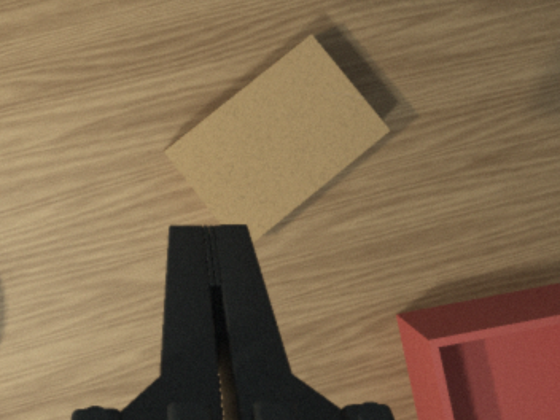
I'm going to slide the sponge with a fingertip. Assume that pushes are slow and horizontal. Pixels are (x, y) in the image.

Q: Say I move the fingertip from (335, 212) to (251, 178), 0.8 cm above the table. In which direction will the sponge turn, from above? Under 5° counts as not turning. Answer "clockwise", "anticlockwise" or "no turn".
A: clockwise
